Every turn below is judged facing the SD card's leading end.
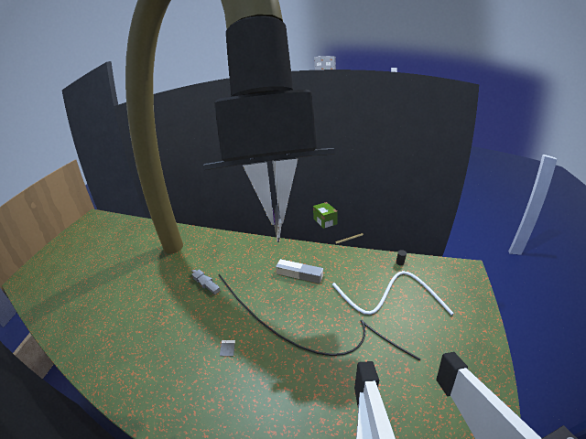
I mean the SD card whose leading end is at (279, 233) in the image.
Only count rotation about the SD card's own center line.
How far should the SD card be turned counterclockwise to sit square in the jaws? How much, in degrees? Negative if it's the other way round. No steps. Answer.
+10
